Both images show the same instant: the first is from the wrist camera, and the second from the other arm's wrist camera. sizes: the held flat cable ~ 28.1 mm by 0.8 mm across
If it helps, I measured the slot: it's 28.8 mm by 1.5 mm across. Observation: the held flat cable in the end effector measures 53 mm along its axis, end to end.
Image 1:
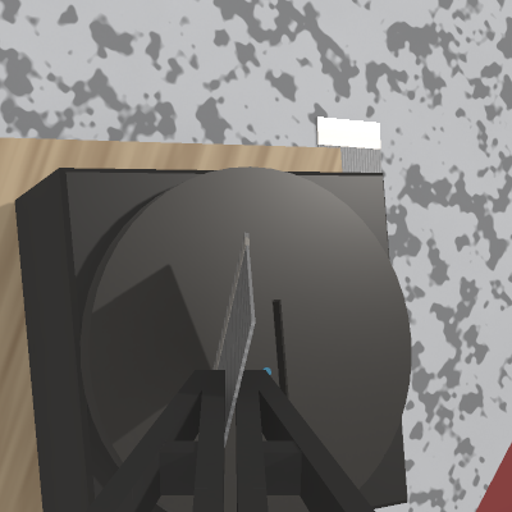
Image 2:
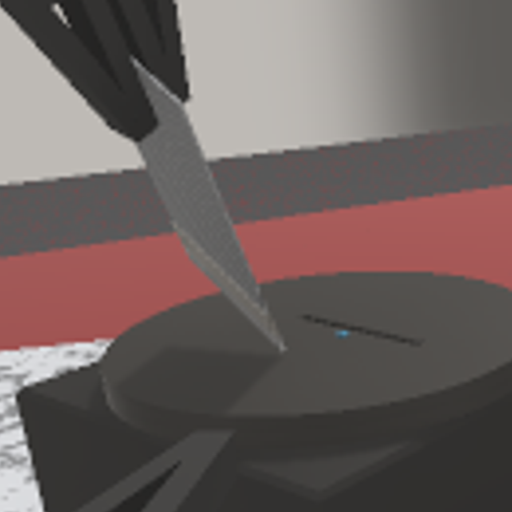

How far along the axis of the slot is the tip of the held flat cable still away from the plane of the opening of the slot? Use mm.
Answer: 6.6 mm

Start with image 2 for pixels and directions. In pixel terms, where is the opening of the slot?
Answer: (359, 329)

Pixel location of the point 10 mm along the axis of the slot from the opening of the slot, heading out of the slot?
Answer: (352, 274)

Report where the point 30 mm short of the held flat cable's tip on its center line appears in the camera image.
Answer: (179, 177)

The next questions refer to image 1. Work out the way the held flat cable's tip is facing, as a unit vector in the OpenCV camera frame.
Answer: [0.00, -0.36, 0.93]

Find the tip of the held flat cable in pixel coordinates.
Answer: (230, 303)

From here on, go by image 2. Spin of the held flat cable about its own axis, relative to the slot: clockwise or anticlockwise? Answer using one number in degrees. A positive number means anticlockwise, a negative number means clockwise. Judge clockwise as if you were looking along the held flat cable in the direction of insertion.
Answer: -12

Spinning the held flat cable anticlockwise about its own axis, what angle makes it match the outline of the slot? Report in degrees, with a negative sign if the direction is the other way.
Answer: +12

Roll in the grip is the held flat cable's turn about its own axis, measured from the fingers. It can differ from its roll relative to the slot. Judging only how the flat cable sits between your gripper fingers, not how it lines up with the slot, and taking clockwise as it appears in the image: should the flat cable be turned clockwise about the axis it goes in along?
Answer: No

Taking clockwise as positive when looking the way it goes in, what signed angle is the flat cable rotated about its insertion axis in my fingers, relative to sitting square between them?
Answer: 12°

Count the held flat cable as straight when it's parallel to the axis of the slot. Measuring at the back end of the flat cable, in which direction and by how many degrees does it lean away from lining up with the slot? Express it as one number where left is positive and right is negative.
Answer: +8°

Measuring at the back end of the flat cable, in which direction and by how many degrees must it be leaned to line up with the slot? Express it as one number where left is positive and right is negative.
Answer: -8°

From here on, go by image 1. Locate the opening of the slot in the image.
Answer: (282, 370)

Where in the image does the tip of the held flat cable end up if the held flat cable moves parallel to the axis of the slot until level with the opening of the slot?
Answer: (215, 305)

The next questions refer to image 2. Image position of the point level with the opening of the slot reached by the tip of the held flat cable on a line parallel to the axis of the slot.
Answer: (242, 339)

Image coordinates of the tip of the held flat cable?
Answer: (236, 303)

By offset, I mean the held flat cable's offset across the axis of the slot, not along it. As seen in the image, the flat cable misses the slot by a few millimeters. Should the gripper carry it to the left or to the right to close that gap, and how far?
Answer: To the right, 20.0 mm

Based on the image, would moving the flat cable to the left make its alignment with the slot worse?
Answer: Yes

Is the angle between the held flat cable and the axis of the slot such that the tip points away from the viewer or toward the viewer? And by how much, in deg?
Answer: Away, 33°
